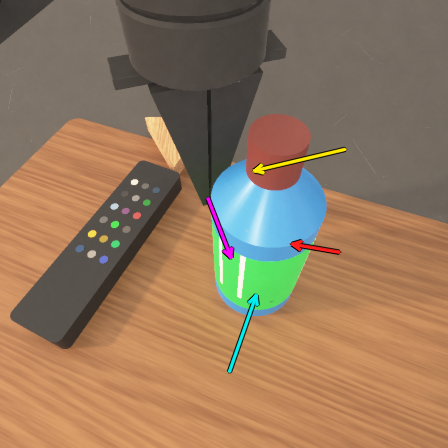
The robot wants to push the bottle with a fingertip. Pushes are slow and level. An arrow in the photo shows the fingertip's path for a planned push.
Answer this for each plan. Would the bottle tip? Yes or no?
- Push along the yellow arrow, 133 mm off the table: Yes
